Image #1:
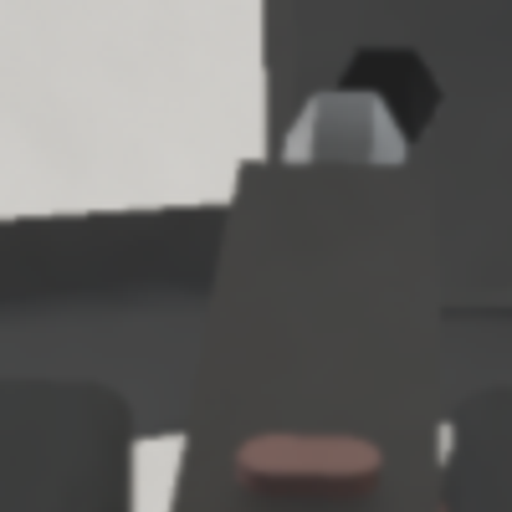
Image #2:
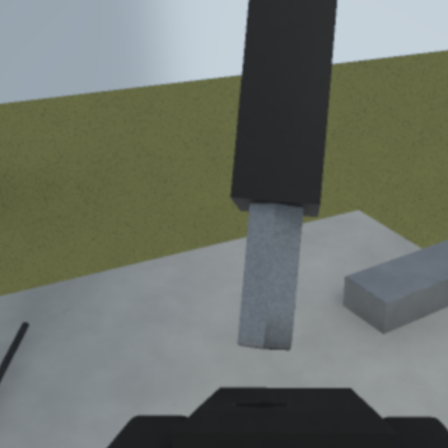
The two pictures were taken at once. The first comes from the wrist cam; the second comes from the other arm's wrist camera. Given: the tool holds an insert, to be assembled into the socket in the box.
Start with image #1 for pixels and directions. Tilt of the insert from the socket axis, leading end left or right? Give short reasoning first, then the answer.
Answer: Leading end at (345, 137)
30 mm back along its center line: (327, 351)
If it were straight, that would be at (355, 305)
The difference has a component of 32.2 px left
At about 19.47 px/mm, that's 32.2 / 19.47 = 1.7 mm
Its tail end leans asin(1.7 / 30) = 3° that way, so its leading end points right
Answer: Right
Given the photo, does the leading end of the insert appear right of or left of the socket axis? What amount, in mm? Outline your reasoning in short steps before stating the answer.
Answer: Leading end at (345, 137), socket at (387, 98)
Gap along the axis ≈ 7.1 mm
Pushed straight in, it lands at (343, 106)
Its miss has a component of 44.5 px left
Scale that way ≈ 14.89 px/mm
Offset = 44.5 / 14.89 = 3.0 mm
Answer: 3.0 mm left
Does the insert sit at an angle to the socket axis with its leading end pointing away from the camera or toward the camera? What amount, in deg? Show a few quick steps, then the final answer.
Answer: Leading end at (345, 137)
30 mm back along its center line: (327, 351)
If it were straight, that would be at (355, 305)
The difference has a component of 43.6 px away from the camera
At about 18.54 px/mm, that's 43.6 / 18.54 = 2.4 mm
Its tail end leans asin(2.4 / 30) = 5° that way, so its leading end points toward the camera
Answer: 5° toward
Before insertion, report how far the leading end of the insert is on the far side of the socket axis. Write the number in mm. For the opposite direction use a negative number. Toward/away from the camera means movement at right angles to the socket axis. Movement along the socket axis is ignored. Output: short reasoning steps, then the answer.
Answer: Image #1: leading end at (345, 137), socket at (387, 98)
Image #2: leading end at (264, 347), socket at (260, 403)
Let g be the gap along the axis, d the offset away from image #1's camera, and s the offset to the right in image #1
s ≈ -3.0 mm
In image #1 it looks 2.1 mm out along the axis: 0.27 g + 0.96 d + 0.03 s = 2.1
In image #2 it looks 6.7 mm out along the axis: 0.99 g + 0.01 d + 0.12 s = 6.7
Solving: g = 7.1 mm, d = 0.3 mm
Answer: 0.3
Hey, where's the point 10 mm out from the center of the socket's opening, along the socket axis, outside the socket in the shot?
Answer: (393, 141)
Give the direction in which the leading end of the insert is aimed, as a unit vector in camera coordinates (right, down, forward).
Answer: [0.05, -0.25, 0.97]
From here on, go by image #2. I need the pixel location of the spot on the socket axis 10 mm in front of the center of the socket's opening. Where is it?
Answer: (261, 323)
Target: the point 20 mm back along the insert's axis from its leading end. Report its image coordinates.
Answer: (279, 184)
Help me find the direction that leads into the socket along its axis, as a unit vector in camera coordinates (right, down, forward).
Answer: [0.00, 1.00, -0.10]
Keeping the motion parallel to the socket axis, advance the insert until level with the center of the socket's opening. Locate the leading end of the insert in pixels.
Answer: (264, 406)
